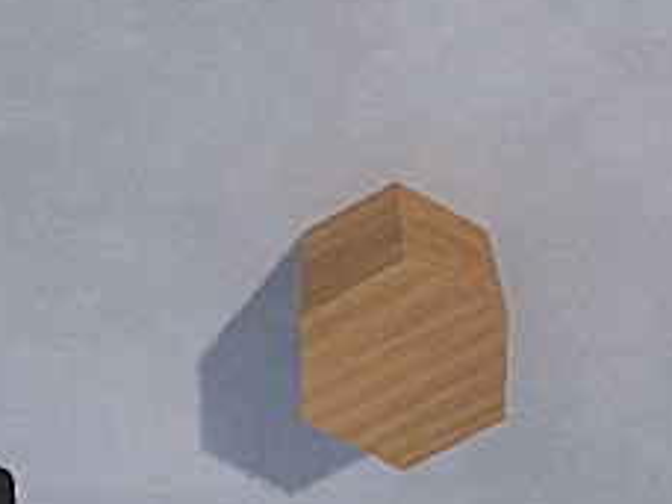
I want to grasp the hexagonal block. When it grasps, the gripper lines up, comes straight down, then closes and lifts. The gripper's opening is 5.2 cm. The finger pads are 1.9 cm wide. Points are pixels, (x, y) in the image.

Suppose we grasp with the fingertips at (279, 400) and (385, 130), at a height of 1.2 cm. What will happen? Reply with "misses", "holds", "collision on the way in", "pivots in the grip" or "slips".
holds
